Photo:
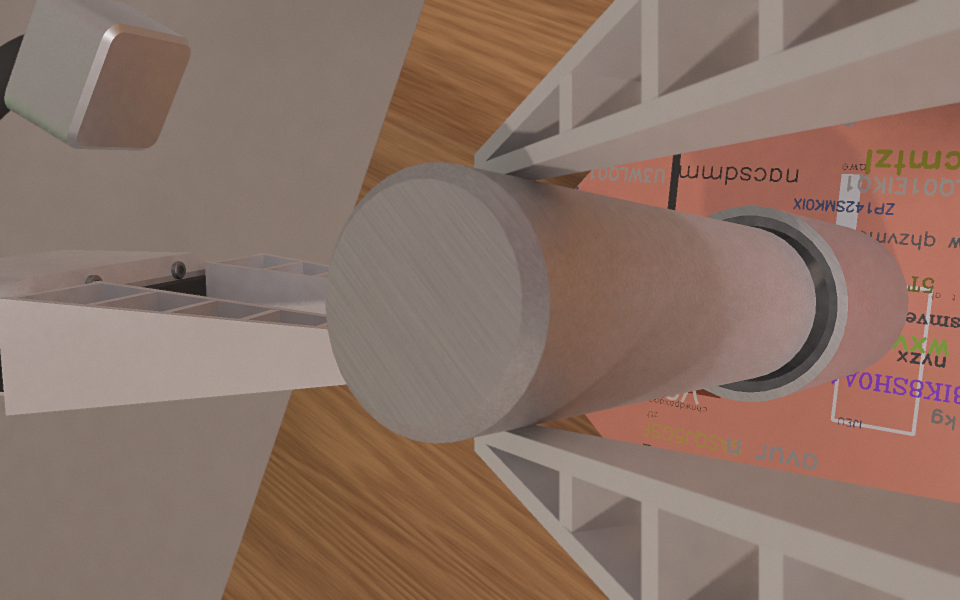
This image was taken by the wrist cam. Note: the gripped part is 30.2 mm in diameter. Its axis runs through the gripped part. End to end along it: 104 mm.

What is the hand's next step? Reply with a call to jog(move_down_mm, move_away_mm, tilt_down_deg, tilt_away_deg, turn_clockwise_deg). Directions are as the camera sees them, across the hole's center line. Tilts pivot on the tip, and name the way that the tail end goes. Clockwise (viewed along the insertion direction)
jog(0.3, -0.1, 1, 0, 0)
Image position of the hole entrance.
(745, 304)
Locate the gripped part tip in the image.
(740, 302)
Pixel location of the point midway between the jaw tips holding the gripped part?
(489, 302)
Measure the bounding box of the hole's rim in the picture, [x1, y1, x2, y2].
[672, 226, 826, 382]
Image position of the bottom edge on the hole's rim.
(748, 382)
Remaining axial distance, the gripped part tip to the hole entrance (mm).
3 mm
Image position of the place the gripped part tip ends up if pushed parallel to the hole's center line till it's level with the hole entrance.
(744, 302)
